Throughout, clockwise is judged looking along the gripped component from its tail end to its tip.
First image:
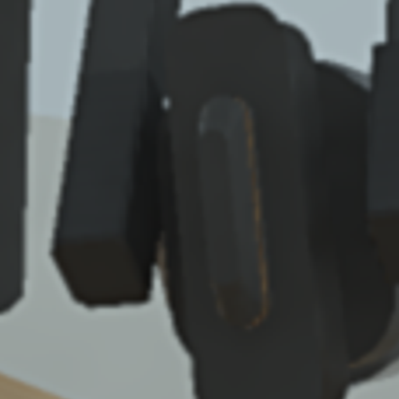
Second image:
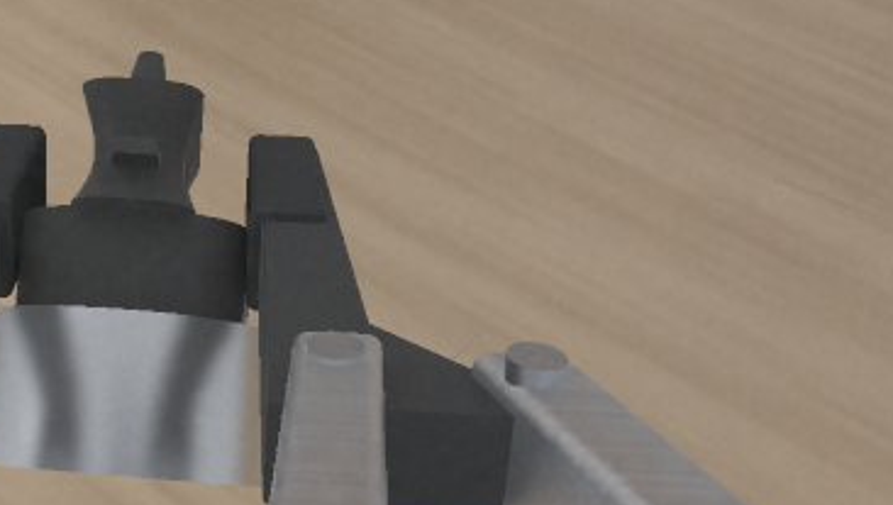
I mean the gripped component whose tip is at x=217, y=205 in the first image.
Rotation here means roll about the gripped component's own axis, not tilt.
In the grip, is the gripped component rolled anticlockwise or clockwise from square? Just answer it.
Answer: Clockwise
